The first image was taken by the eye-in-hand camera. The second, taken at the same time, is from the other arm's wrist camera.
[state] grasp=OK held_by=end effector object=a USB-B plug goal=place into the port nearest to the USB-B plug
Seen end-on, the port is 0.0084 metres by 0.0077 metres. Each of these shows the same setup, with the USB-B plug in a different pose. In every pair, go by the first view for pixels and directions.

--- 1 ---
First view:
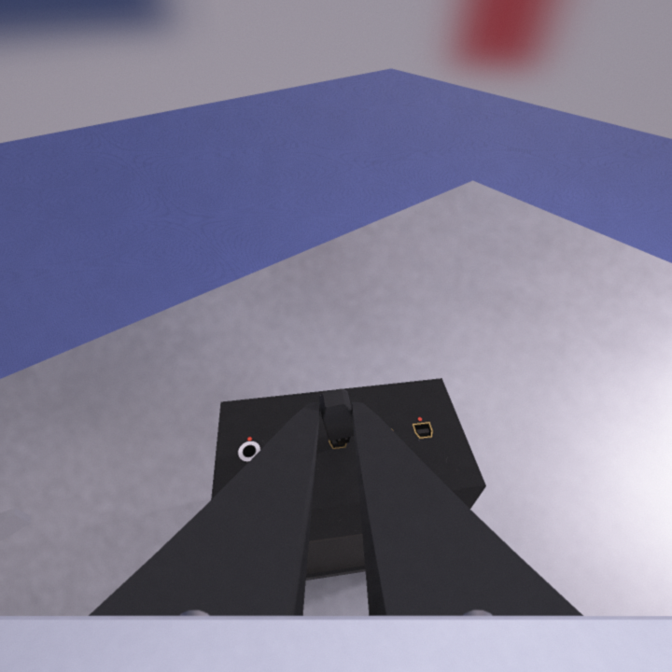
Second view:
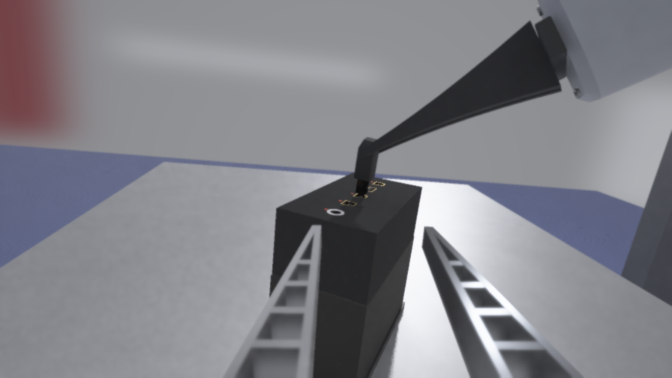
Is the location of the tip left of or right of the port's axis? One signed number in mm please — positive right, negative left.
2.3
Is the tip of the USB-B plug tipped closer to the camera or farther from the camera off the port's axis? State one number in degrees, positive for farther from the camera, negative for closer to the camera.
5
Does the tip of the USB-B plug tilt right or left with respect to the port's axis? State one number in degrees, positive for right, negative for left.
6

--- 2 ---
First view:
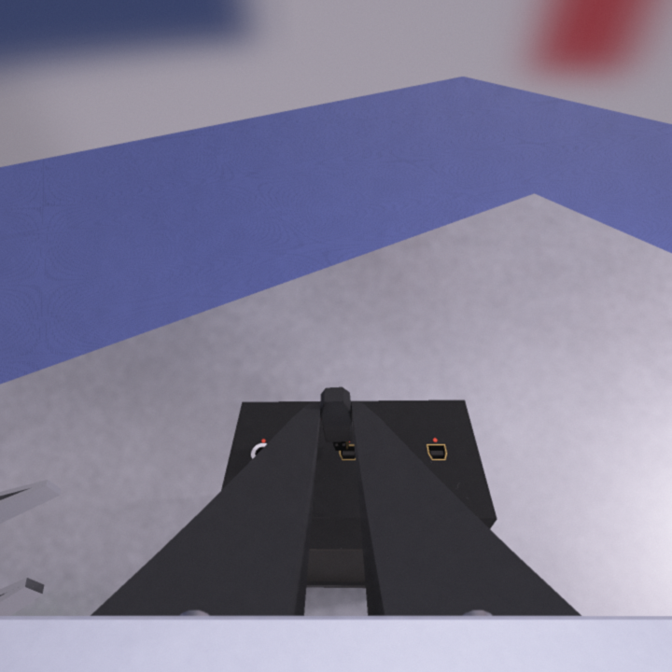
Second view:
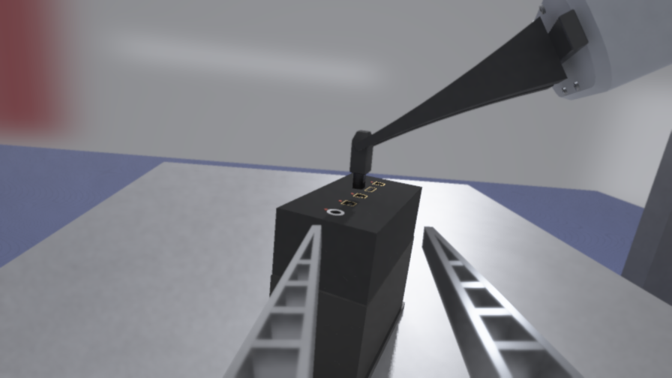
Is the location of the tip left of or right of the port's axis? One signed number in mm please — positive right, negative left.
-3.6
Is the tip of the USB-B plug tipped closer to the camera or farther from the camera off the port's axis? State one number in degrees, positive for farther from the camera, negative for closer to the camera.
-2
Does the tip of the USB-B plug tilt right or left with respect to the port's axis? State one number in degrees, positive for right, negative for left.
2

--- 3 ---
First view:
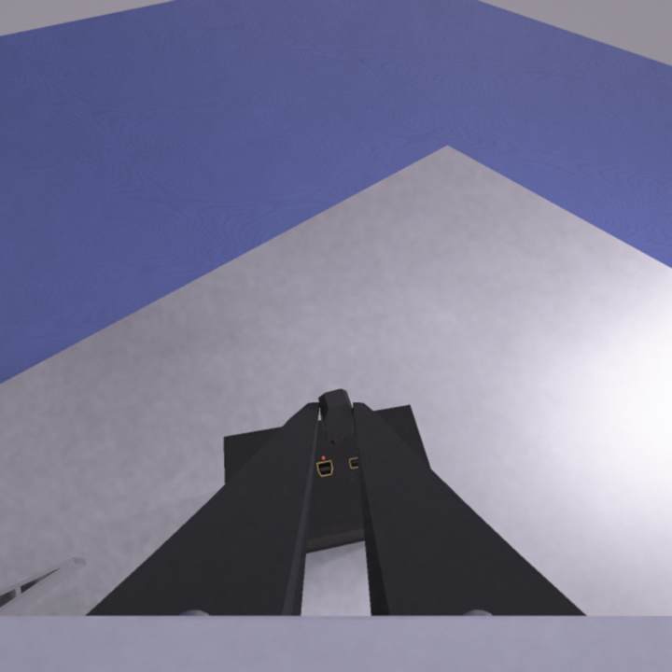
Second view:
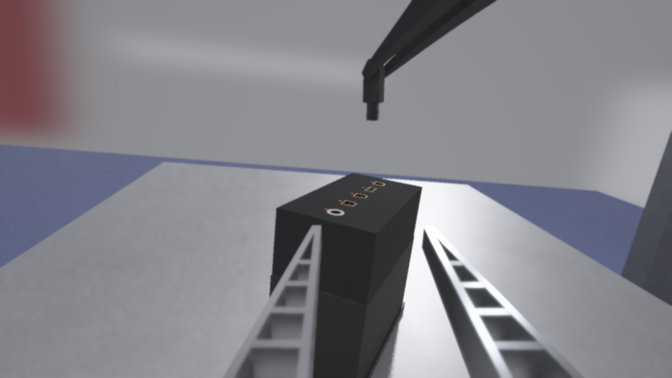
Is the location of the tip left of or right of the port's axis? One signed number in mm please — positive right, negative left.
5.7
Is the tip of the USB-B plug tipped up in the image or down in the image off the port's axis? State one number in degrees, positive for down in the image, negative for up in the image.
5
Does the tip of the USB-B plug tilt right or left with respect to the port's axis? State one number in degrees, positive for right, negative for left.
3

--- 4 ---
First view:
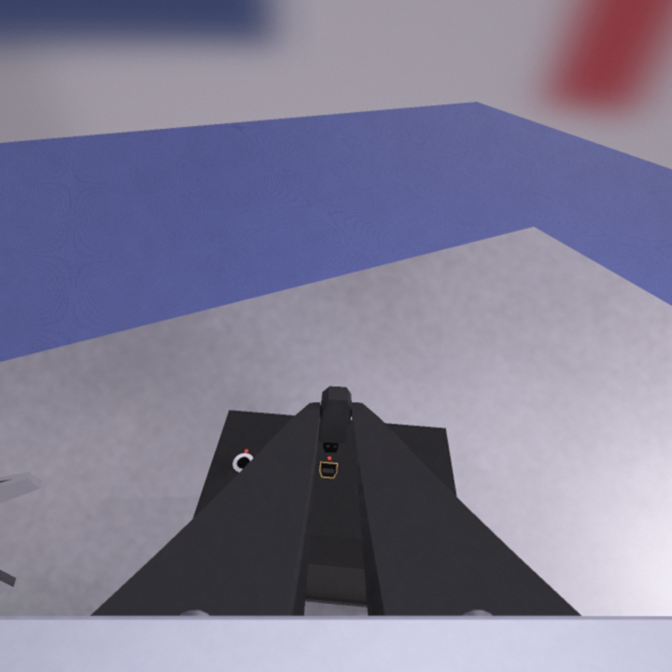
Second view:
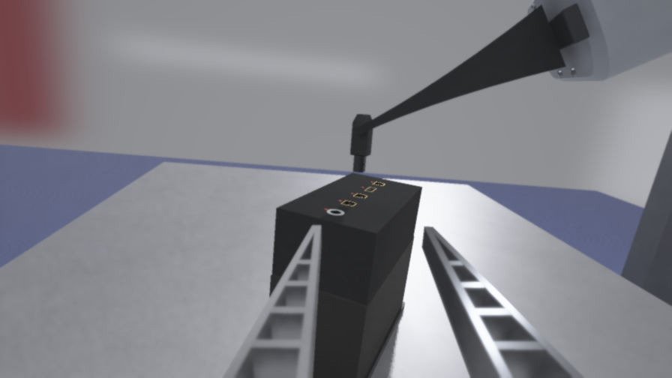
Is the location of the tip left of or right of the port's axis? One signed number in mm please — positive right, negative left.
0.5
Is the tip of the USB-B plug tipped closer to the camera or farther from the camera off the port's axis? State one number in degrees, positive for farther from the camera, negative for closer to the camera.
-3
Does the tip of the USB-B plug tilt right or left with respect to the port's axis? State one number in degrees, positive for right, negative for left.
-3

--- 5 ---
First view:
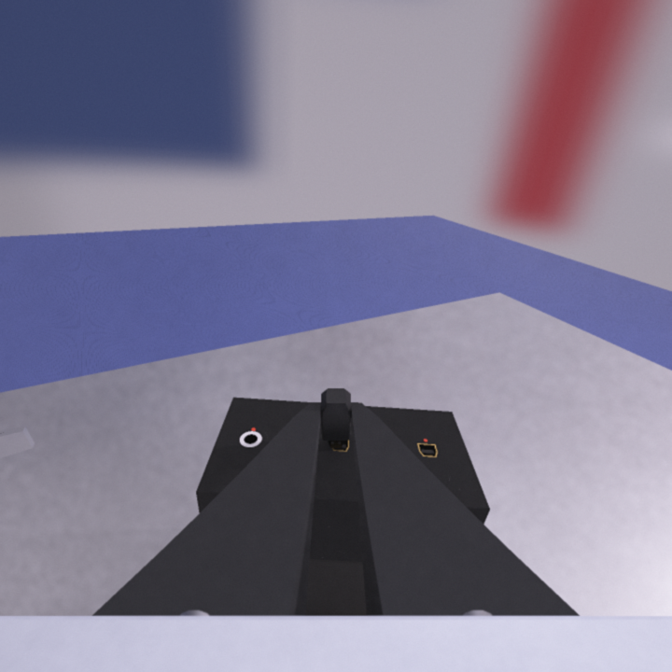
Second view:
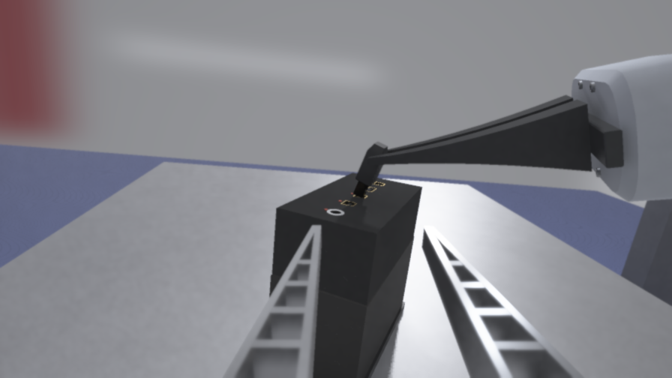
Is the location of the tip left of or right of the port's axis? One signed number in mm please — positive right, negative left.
-2.2
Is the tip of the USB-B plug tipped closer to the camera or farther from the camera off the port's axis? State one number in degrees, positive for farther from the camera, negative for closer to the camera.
17
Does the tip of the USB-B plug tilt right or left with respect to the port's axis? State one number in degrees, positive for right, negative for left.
3
